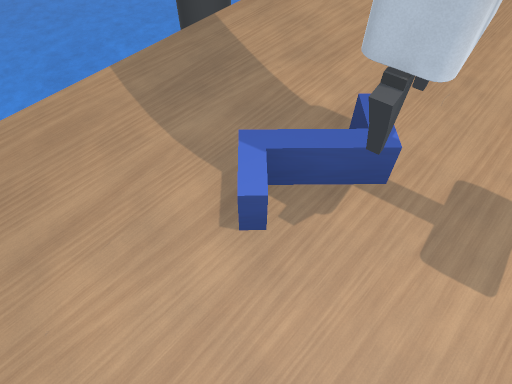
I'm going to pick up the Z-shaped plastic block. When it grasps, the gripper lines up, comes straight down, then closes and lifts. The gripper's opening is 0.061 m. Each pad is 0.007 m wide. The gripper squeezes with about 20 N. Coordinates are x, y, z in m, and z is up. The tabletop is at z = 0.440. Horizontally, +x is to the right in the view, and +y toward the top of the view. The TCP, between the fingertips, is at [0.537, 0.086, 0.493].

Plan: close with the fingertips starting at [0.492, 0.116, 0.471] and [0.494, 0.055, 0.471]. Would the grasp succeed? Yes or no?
Yes
